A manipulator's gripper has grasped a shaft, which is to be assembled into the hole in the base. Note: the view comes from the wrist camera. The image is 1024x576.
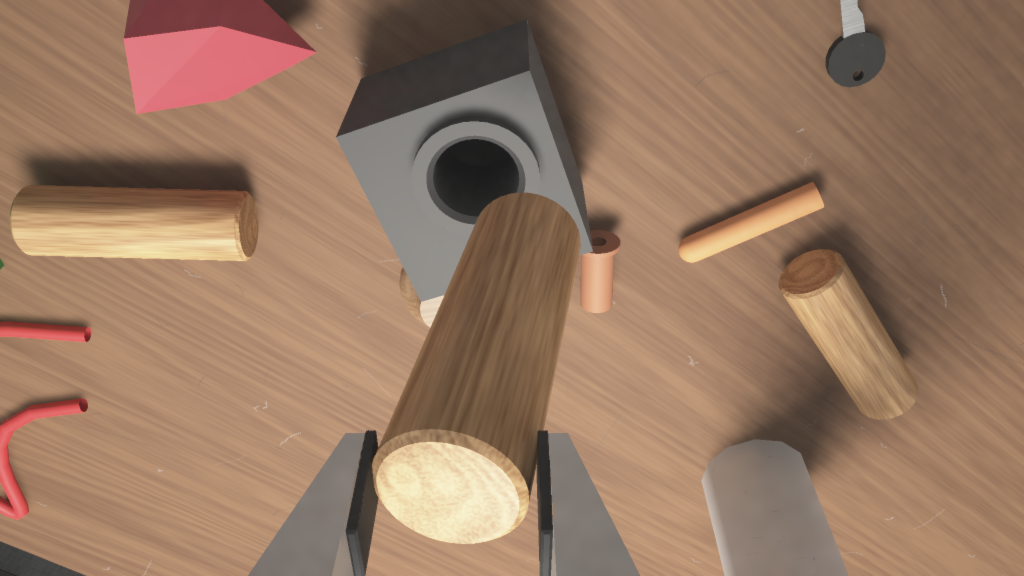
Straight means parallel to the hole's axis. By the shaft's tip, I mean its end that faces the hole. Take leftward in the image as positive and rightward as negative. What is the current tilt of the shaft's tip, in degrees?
-10°

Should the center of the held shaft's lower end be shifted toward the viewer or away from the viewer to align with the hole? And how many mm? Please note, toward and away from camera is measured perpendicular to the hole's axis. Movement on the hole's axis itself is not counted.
Away, 13 mm

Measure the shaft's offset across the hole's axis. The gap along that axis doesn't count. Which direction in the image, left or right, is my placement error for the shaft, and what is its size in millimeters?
Right, 15 mm

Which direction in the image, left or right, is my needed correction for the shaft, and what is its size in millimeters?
Left, 15 mm

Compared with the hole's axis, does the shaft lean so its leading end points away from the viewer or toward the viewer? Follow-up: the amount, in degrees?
Away, 1°

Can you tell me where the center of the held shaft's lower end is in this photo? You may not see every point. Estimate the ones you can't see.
[527, 238]

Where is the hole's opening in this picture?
[475, 181]

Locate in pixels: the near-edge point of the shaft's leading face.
[530, 195]

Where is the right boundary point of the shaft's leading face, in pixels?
[575, 243]

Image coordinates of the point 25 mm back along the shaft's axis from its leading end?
[510, 292]

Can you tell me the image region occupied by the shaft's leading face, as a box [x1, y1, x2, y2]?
[480, 195, 575, 278]

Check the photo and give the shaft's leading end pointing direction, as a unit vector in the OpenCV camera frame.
[0.17, -0.55, 0.81]

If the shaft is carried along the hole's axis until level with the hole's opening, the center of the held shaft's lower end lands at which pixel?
[524, 145]
